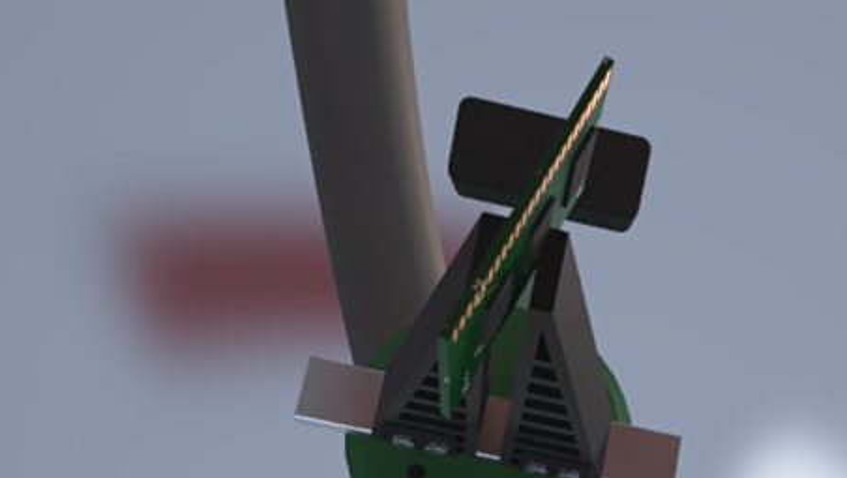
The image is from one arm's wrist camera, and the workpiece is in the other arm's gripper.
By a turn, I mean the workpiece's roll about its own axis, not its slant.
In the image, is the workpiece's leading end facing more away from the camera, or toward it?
toward

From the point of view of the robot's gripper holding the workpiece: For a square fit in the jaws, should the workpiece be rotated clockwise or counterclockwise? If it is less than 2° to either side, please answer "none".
clockwise
